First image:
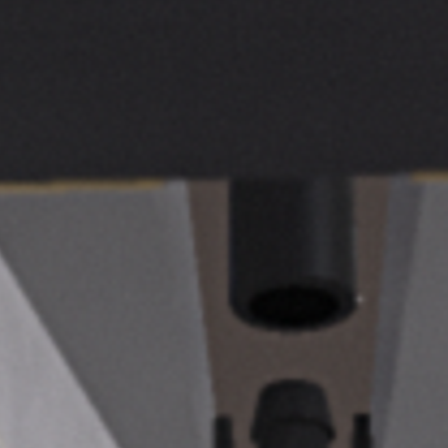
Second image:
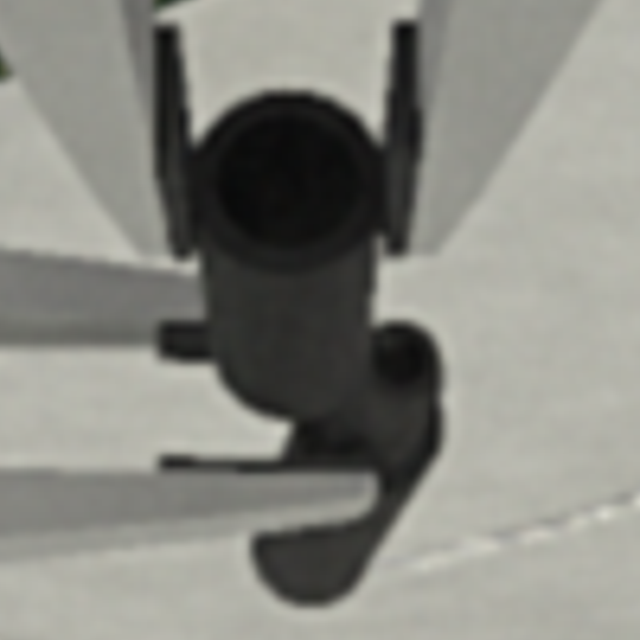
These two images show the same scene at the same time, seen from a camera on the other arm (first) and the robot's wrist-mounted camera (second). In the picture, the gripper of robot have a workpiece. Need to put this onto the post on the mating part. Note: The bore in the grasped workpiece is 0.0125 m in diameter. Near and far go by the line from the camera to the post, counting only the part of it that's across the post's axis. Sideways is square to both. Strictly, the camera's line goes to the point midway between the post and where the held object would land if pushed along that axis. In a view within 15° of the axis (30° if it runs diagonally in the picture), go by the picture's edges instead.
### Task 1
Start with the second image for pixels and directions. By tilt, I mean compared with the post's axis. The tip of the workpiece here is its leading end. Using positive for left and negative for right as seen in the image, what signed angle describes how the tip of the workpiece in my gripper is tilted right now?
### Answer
-4.7°
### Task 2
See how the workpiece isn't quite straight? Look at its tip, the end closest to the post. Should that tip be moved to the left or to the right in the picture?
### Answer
Left
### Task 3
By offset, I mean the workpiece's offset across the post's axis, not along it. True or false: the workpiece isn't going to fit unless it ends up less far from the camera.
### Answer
False
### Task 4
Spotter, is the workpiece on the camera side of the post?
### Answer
Yes
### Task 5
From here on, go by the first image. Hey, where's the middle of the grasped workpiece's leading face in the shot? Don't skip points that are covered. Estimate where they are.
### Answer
(294, 306)
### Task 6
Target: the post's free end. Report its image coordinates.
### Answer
(291, 394)
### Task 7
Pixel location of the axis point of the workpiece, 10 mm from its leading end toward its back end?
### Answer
(292, 237)
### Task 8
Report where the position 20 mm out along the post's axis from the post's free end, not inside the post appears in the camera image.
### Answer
(289, 269)
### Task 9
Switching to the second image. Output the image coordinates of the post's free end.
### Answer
(399, 360)
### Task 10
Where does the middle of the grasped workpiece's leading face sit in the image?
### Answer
(289, 346)
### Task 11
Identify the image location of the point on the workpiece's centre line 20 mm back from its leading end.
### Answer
(289, 288)
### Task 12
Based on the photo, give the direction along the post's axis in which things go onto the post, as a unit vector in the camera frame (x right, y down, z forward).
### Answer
[-0.04, 0.30, 0.95]
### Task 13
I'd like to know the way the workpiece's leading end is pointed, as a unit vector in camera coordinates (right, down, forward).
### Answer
[0.05, 0.30, 0.95]
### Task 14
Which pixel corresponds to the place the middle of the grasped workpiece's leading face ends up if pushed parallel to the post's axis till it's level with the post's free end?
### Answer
(284, 362)
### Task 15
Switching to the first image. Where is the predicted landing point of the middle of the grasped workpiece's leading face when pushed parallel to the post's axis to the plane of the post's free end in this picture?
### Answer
(294, 349)
